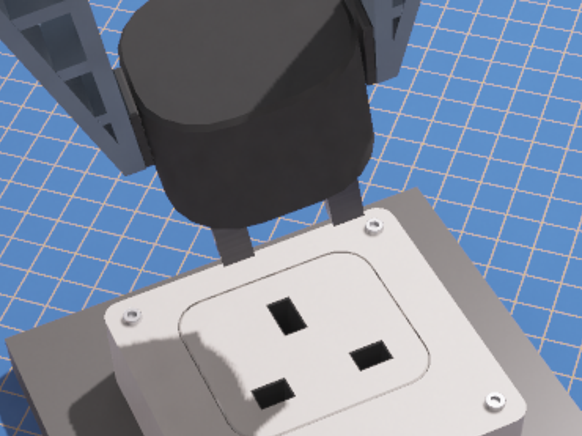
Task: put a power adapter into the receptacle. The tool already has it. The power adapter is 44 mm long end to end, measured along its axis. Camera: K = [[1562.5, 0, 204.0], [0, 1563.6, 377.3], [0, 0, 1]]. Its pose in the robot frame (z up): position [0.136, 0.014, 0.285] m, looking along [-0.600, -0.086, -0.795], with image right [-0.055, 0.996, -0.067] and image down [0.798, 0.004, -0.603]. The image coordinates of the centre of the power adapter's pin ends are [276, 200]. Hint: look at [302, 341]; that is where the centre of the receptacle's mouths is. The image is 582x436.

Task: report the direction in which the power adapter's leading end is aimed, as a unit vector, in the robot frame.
[-0.07, 0.13, -0.99]
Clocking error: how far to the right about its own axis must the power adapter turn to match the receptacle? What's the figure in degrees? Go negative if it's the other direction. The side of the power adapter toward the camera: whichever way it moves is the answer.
7
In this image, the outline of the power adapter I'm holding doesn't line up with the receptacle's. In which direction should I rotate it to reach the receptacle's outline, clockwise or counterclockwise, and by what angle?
Counterclockwise, 7°.
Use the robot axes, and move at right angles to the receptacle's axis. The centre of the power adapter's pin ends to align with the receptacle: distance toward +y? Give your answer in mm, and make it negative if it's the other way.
4.7
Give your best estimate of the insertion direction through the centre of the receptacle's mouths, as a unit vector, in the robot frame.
[0.00, 0.00, -1.00]
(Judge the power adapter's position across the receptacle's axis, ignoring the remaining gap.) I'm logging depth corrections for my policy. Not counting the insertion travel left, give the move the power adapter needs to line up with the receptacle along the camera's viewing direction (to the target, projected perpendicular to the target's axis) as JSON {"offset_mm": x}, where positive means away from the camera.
{"offset_mm": -8.9}
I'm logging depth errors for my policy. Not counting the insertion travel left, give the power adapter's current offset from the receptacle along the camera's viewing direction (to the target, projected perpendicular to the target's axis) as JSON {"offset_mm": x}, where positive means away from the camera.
{"offset_mm": 8.9}
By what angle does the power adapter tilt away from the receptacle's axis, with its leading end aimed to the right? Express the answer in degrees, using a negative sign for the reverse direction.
8
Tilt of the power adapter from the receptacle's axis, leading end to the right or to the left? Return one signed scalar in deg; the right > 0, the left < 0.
8
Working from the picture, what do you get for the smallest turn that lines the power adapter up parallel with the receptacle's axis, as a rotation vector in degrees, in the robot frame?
[-8, -4, 0]
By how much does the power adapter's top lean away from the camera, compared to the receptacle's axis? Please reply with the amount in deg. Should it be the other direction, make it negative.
-4
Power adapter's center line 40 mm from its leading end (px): [238, 52]
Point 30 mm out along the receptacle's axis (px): [299, 243]
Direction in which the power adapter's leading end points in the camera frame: [0.20, 0.54, 0.82]
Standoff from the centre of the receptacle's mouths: 32.9 mm
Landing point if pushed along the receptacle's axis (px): [280, 308]
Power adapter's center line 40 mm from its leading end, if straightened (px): [269, 39]
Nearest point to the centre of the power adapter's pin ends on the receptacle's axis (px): [299, 233]
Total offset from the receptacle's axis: 9.8 mm
